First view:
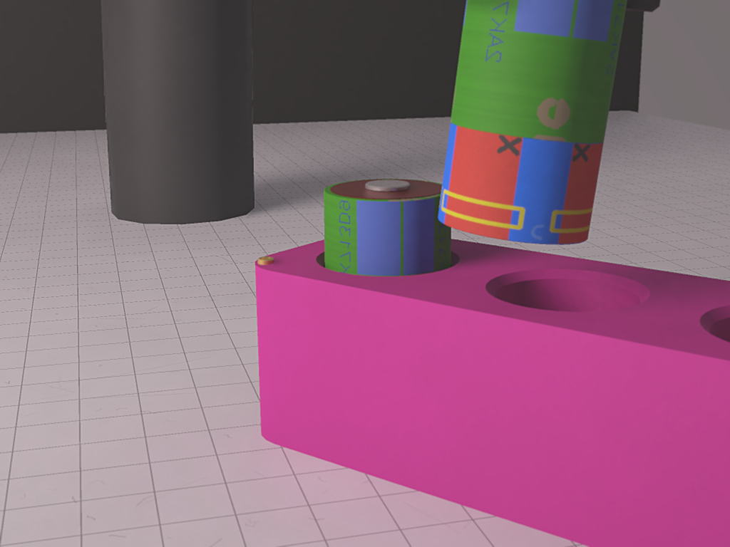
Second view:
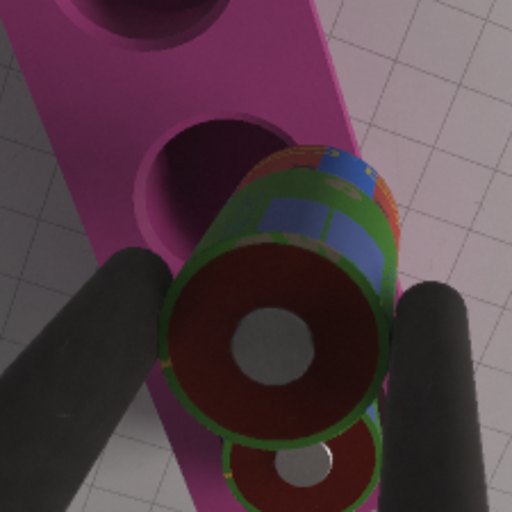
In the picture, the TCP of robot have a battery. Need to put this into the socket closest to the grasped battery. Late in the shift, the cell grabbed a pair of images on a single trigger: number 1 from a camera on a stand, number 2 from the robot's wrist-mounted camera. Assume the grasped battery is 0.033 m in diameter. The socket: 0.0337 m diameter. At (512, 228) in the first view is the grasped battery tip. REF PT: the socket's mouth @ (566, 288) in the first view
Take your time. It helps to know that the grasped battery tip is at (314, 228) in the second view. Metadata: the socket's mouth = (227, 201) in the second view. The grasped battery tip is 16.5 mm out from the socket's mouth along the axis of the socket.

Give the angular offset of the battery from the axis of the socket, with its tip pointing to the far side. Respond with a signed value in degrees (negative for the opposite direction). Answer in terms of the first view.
-2
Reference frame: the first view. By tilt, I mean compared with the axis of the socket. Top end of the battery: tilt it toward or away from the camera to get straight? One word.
toward
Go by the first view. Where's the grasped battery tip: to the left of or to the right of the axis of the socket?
Left
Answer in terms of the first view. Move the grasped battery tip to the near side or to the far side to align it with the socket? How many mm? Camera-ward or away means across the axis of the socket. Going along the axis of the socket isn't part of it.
12.0 mm to the far side
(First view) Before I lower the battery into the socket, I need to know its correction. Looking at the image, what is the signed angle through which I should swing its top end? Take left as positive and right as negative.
7°
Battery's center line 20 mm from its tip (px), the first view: (525, 138)
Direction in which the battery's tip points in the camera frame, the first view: [-0.11, 0.97, 0.23]
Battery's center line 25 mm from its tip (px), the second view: (300, 267)
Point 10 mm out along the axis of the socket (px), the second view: (224, 216)
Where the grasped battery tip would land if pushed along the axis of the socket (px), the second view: (312, 202)
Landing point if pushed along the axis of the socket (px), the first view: (510, 300)
